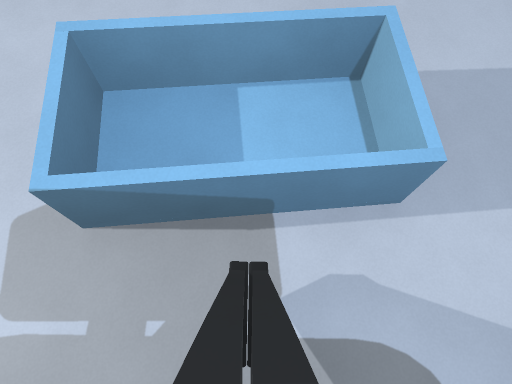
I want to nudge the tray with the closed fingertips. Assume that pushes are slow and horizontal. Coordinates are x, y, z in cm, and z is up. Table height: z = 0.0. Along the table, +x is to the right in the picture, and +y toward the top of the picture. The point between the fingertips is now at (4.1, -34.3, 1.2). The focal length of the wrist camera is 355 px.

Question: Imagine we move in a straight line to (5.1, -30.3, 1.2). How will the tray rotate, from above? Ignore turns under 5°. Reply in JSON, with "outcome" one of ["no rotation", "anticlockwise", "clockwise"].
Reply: {"outcome": "anticlockwise"}

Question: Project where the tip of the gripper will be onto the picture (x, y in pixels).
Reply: (281, 154)

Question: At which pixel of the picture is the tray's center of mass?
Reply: (238, 124)

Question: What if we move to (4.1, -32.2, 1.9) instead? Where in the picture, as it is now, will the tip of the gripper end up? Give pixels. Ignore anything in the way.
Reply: (249, 200)

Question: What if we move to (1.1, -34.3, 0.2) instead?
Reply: (146, 285)

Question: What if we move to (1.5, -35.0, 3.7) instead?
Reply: (120, 299)

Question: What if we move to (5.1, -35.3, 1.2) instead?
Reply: (286, 321)
